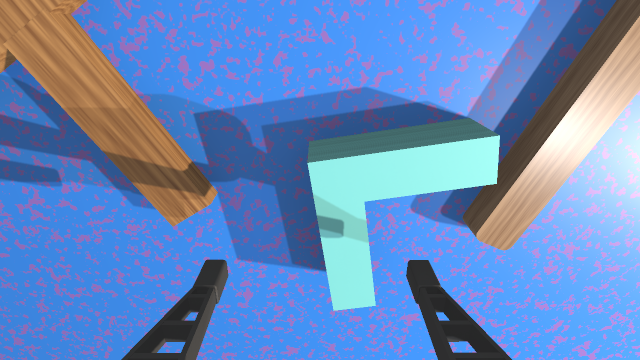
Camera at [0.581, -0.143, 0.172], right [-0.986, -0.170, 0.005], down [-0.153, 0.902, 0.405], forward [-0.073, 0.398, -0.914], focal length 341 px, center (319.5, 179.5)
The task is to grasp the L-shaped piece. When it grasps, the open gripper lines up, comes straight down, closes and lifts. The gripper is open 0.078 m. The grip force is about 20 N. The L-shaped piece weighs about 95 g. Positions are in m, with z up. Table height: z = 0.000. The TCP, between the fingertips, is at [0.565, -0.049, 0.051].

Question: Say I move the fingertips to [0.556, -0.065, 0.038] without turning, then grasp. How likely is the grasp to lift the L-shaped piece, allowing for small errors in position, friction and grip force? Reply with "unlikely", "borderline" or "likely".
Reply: unlikely

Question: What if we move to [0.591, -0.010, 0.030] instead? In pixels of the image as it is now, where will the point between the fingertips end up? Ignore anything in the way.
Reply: [256, 294]

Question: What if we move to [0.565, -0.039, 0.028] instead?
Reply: [314, 254]

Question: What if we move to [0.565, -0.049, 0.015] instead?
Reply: [317, 224]
